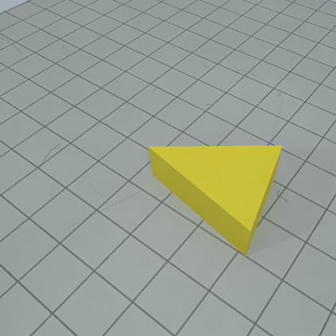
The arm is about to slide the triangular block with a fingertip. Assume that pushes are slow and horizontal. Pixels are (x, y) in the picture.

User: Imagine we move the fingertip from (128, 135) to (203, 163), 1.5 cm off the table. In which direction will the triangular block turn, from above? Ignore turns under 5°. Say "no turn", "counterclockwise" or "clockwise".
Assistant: counterclockwise
